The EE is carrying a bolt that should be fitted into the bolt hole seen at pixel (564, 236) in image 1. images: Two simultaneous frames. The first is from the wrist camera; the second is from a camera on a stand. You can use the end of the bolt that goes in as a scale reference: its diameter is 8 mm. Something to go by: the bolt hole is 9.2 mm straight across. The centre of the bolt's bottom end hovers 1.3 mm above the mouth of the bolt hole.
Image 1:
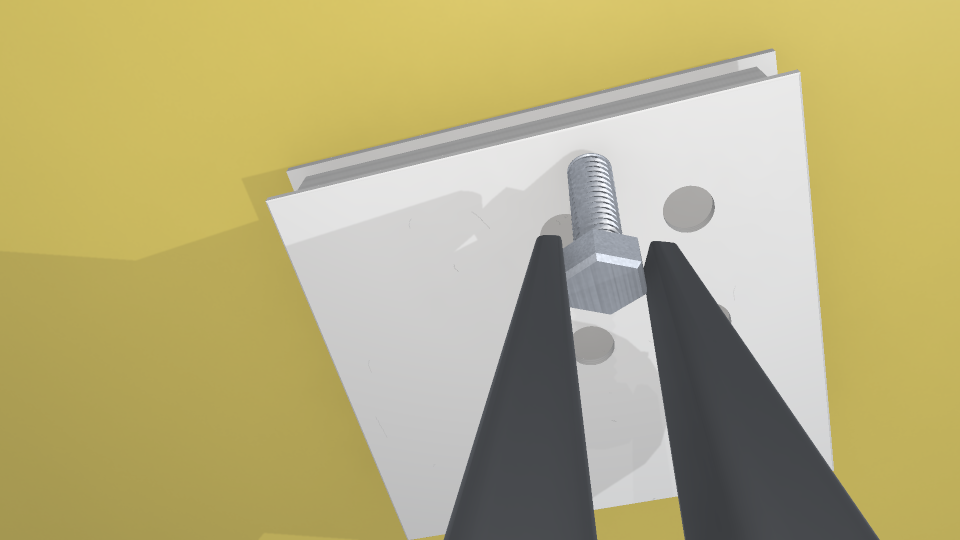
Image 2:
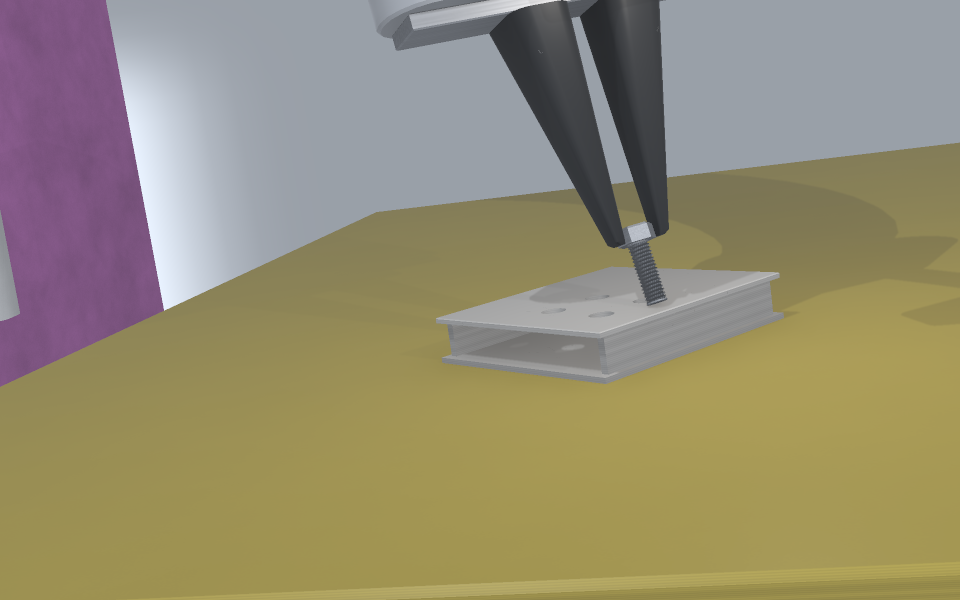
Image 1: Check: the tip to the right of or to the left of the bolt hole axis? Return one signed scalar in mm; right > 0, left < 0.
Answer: 6
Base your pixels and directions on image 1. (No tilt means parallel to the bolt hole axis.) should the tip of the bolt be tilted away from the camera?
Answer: yes
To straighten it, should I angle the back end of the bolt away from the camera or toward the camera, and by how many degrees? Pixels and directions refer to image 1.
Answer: Toward the camera, 19 degrees
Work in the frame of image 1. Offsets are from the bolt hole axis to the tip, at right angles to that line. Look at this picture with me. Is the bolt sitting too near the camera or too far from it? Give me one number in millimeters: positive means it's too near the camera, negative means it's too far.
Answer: +13 mm
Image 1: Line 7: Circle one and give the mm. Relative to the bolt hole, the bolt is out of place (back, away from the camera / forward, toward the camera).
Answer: Forward, toward the camera, 13 mm
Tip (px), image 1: (589, 169)
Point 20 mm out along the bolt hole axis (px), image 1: (570, 289)
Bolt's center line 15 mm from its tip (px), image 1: (596, 229)
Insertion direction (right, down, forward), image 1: [0.05, -0.48, 0.88]
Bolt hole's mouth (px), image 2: (645, 300)
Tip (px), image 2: (657, 302)
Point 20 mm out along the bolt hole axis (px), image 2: (638, 245)
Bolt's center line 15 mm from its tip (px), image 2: (643, 262)
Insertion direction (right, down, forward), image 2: [0.14, 0.97, 0.17]
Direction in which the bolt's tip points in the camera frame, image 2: [0.30, 0.95, -0.11]
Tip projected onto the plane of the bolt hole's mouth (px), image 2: (657, 306)
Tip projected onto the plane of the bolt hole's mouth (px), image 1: (588, 167)
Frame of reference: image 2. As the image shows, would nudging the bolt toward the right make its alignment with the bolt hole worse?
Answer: Yes
